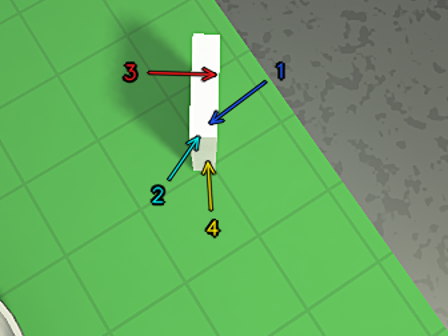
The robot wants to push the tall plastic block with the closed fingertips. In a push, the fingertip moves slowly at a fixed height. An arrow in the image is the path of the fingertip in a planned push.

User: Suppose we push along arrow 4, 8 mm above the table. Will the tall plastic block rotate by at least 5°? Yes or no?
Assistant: No
